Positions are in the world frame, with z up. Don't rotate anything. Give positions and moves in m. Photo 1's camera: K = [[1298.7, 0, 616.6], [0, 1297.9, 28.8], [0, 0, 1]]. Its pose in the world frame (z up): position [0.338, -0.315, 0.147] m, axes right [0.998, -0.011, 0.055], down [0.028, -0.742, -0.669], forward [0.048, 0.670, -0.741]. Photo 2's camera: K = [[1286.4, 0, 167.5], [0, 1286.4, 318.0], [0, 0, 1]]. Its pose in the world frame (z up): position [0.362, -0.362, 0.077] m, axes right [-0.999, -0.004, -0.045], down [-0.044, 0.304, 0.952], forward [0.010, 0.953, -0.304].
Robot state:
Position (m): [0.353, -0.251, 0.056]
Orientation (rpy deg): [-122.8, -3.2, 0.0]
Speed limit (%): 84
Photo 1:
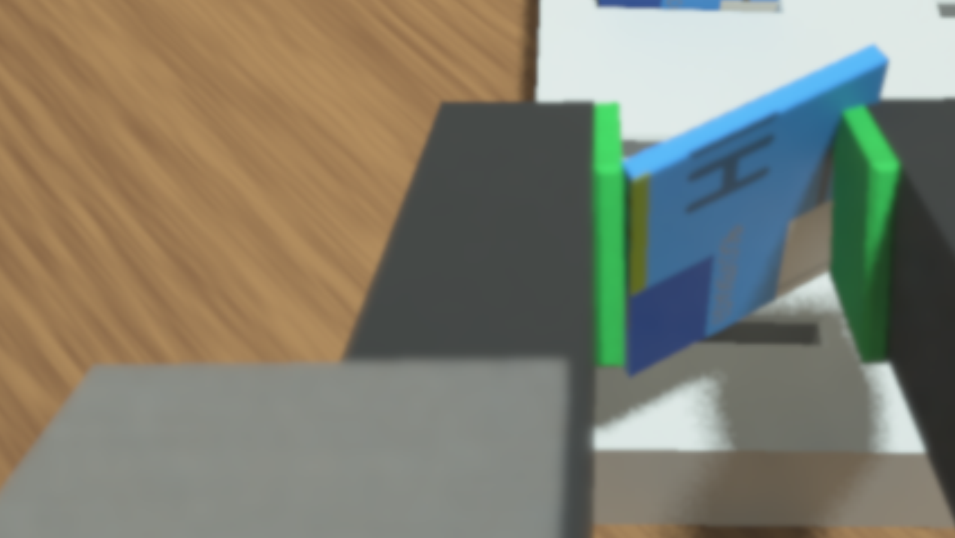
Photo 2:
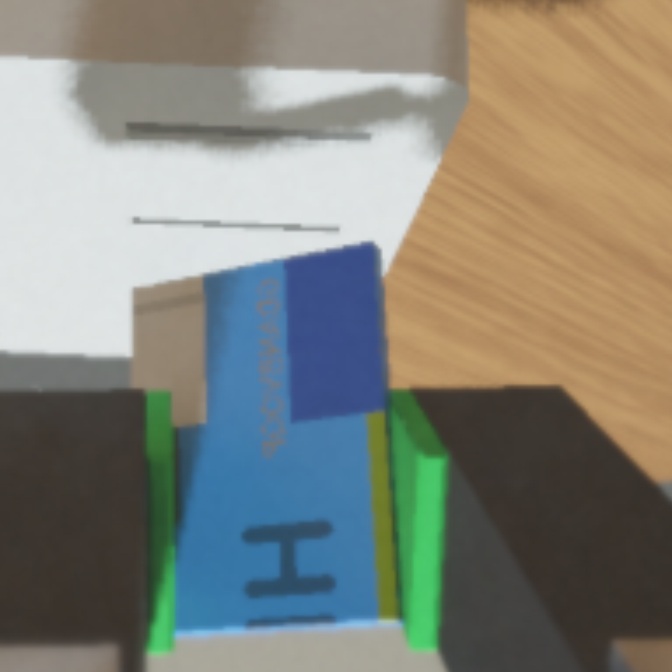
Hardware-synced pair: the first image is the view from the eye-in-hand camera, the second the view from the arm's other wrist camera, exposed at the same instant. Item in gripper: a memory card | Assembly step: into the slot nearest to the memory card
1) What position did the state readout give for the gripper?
[0.353, -0.251, 0.056]

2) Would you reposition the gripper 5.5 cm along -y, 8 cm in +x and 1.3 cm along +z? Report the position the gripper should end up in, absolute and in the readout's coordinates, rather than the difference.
[0.433, -0.306, 0.069]

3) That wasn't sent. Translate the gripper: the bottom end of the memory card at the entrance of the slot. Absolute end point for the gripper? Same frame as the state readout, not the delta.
[0.353, -0.244, 0.039]

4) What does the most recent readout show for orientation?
[-122.8, -3.2, 0.0]
